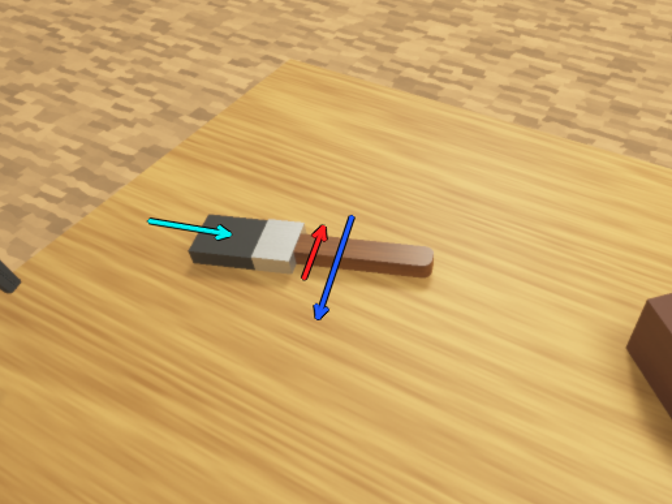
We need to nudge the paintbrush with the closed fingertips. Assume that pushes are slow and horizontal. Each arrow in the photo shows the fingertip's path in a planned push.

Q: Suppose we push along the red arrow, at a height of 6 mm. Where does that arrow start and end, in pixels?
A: From [304, 277] to [323, 227]

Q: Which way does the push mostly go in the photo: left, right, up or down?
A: up

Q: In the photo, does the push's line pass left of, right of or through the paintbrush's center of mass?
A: Right of it

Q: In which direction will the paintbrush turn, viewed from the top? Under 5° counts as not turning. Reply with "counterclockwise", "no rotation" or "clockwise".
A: counterclockwise
